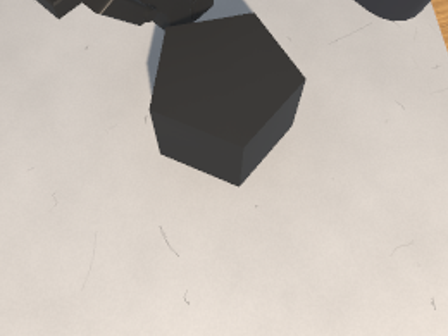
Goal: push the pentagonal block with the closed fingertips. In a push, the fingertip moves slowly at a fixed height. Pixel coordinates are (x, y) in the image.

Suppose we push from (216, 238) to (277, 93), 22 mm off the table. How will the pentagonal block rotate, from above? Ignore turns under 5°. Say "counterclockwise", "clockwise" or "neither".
counterclockwise
